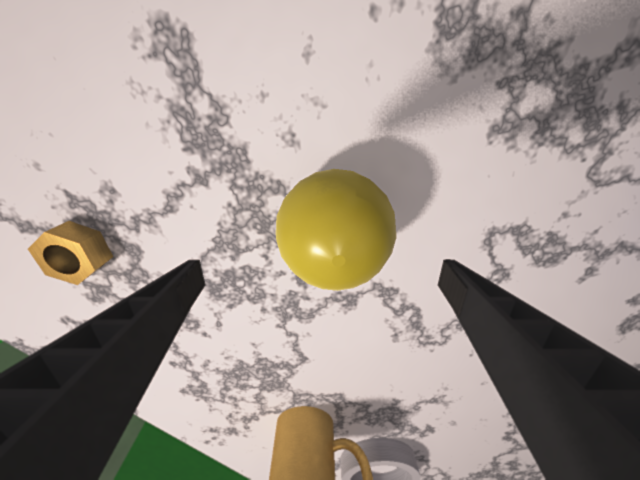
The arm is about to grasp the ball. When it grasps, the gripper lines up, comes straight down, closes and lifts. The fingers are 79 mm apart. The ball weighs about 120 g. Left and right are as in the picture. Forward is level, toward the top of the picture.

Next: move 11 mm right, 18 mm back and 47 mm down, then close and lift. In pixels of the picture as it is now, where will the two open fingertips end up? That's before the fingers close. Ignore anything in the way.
[265, 250] and [418, 250]

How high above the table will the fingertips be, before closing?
63 mm

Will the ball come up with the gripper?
No

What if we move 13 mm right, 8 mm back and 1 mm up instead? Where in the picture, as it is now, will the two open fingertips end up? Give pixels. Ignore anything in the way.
[243, 292] and [473, 292]

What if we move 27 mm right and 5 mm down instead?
[285, 265] and [512, 265]

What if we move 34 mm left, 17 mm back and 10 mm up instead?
[95, 332] and [336, 332]
